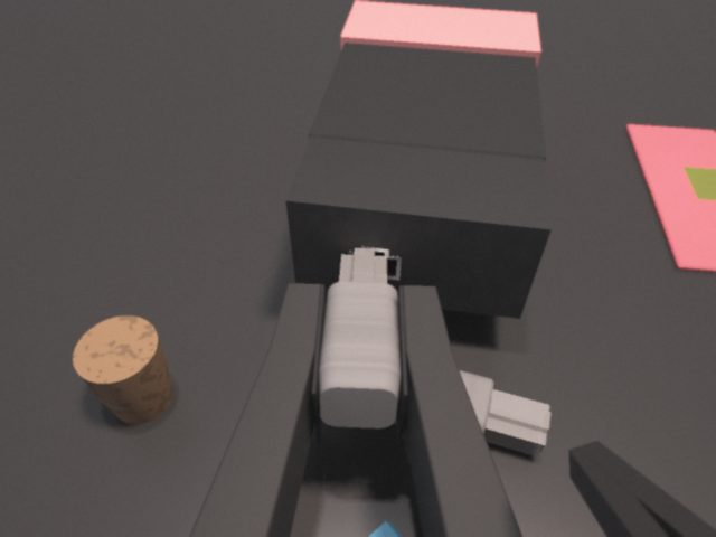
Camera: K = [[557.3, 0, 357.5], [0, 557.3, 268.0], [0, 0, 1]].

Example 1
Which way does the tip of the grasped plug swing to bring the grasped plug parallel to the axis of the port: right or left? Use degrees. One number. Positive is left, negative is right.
-6
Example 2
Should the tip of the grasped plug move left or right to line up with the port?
right
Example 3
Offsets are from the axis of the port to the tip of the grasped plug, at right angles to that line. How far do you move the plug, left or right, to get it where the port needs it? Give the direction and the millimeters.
2.8 mm right
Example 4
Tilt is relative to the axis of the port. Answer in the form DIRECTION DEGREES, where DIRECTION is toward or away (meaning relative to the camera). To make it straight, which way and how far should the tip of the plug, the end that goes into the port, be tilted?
toward 11
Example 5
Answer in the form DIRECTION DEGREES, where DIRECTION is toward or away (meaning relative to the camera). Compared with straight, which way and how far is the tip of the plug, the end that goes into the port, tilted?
away 11
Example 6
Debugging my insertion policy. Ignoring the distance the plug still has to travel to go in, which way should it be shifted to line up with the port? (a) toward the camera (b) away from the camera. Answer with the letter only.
b
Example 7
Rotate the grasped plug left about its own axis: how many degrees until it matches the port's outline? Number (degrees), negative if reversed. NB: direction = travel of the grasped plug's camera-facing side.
0
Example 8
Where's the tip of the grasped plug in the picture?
[363, 265]
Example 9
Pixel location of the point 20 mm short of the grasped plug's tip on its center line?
[361, 316]
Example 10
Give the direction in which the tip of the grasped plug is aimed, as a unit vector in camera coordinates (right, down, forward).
[0.03, -0.61, 0.79]
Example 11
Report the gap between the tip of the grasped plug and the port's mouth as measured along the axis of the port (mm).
1.4
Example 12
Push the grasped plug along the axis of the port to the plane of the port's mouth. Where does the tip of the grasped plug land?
[364, 261]
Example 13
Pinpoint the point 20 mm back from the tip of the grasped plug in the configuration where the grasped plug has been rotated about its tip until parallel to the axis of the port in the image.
[350, 325]
